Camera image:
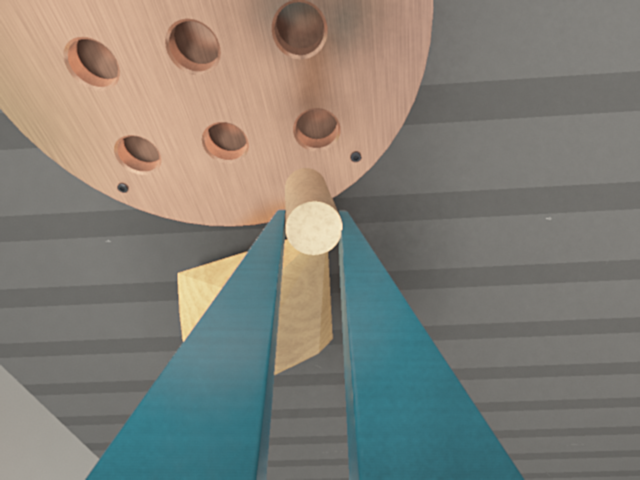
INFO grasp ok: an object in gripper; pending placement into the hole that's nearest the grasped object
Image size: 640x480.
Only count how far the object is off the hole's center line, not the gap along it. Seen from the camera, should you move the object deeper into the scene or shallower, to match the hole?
Shallower
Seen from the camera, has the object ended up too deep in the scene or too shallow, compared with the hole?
Too deep
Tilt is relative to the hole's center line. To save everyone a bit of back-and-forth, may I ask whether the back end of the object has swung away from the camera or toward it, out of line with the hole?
Toward
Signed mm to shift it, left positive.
-3 mm
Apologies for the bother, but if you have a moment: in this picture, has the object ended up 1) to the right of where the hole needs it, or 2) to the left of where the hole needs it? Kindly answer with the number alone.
2
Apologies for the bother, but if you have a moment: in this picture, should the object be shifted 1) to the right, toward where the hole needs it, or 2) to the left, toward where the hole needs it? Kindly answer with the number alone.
1
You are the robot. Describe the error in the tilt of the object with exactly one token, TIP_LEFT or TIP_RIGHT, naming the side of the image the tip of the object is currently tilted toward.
TIP_LEFT
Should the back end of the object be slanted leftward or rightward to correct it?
It should be slanted leftward.
